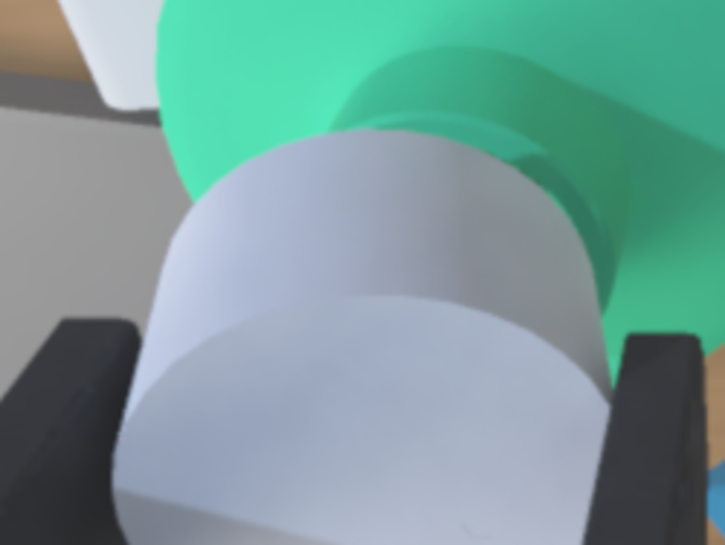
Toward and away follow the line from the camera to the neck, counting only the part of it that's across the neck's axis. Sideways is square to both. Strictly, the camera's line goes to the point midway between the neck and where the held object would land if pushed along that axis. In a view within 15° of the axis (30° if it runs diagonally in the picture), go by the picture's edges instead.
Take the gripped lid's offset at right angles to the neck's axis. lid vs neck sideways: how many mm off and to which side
3.5 mm, left

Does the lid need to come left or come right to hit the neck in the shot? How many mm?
Right, 3.5 mm

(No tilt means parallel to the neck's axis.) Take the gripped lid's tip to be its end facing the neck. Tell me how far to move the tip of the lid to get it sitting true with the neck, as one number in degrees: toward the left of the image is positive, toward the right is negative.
-12°
